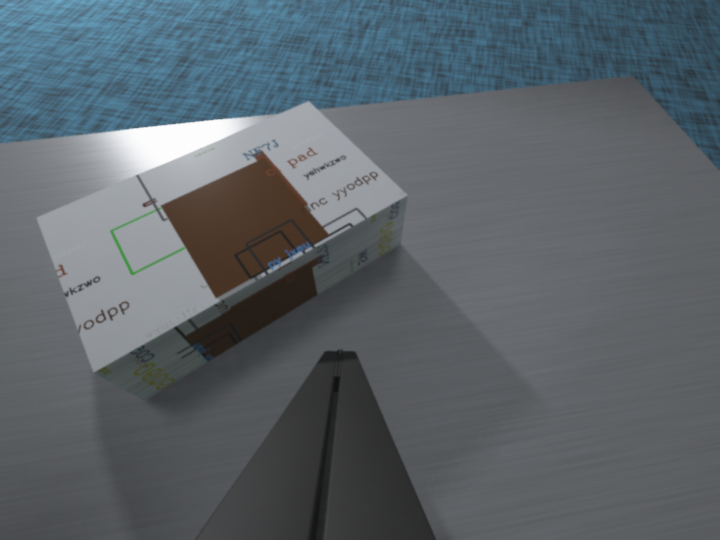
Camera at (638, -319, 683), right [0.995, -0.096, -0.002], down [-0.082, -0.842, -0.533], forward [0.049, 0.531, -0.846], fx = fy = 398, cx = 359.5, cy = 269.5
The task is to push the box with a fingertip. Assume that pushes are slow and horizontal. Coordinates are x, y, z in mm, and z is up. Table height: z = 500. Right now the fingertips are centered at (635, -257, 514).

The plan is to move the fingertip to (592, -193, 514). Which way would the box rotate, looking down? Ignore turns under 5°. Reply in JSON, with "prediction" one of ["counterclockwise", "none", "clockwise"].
{"prediction": "none"}
